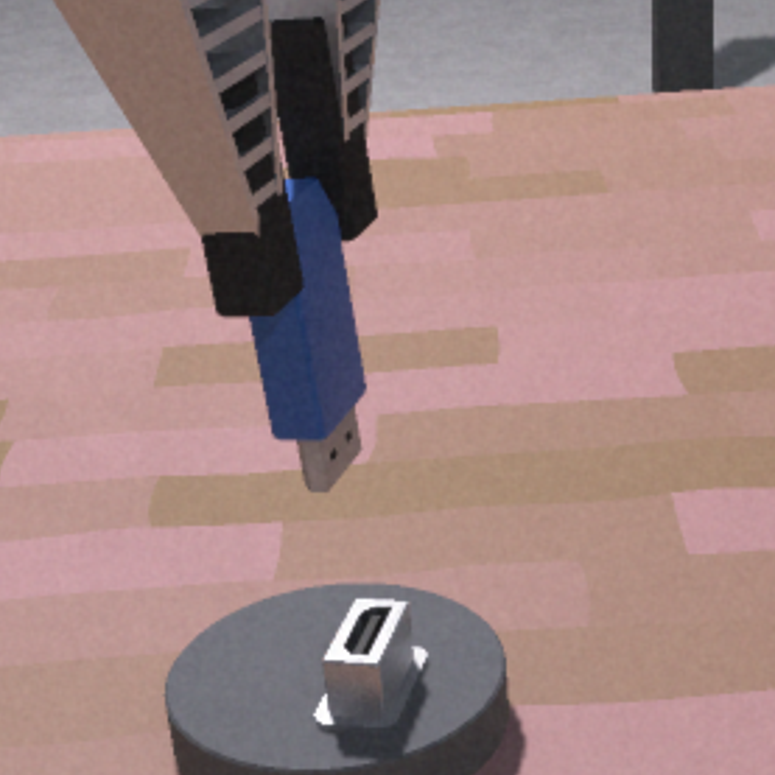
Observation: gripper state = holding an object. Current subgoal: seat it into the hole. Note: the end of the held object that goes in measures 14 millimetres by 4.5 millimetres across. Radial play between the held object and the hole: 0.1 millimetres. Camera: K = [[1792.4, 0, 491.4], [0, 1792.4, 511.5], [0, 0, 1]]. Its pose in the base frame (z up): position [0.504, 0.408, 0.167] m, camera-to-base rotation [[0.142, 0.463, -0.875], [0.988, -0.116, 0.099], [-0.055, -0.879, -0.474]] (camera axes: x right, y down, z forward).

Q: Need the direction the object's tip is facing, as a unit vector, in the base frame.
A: [0.04, 0.07, -1.00]
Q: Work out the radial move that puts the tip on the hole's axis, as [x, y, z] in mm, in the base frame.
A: [0.8, 2.6, 0.0]
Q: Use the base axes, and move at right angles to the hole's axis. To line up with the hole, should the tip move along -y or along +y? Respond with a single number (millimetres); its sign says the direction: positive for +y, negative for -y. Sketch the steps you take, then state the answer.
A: Move right ≈ 2.6 mm, along [0.02, 1.00, 0.00]
Move to the far side ≈ -0.8 mm, along [-1.00, 0.02, 0.00]
y: 2.6 × 1.0 + -0.8 × 0.02 = 2.6 mm
=> 2.6
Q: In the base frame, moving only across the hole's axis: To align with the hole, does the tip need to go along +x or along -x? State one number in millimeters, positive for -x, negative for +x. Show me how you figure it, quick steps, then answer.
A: Move right ≈ 2.6 mm, along [0.02, 1.00, 0.00]
Move to the far side ≈ -0.8 mm, along [-1.00, 0.02, 0.00]
x: 2.6 × 0.02 + -0.8 × -1.0 = 0.9 mm
=> -0.9
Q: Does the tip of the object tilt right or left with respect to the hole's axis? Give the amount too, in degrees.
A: Right, 4°
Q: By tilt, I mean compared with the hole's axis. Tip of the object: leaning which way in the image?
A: Right
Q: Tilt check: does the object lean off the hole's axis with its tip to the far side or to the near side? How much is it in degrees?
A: Near side, 2°
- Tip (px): (331, 471)
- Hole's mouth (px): (366, 629)
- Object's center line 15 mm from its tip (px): (314, 377)
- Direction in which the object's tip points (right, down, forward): [0.13, 0.89, 0.44]
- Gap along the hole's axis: 27.2 mm
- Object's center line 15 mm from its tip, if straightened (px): (321, 378)
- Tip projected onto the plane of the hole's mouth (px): (349, 629)
